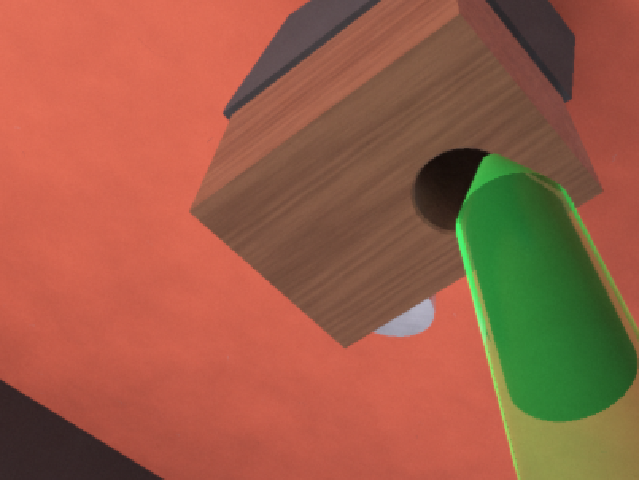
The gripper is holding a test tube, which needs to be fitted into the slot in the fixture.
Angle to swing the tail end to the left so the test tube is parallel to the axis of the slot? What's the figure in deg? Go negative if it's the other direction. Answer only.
5
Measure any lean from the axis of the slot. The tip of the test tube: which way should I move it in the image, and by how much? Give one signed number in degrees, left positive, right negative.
-5°
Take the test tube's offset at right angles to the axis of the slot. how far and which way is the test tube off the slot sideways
8 mm right
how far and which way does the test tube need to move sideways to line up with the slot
8 mm left
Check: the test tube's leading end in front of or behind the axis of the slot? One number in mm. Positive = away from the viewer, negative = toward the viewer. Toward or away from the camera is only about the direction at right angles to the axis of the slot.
-13
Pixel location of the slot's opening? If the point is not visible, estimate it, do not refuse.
(464, 193)
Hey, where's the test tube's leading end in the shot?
(493, 164)
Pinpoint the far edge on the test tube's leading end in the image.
(495, 175)
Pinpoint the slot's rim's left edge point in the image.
(414, 201)
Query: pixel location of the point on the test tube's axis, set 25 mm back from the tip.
(519, 233)
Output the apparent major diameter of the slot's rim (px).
101
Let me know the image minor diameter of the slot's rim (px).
83
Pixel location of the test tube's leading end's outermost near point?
(491, 154)
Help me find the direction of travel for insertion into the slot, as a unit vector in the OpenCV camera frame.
[-0.01, -0.43, 0.90]
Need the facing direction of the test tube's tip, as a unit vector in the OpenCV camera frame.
[-0.09, -0.43, 0.90]
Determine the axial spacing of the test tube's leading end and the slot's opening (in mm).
9
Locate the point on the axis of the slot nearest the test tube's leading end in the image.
(467, 214)
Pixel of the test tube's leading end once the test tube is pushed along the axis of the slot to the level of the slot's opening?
(489, 145)
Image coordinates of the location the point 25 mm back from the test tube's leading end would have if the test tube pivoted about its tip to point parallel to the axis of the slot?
(508, 234)
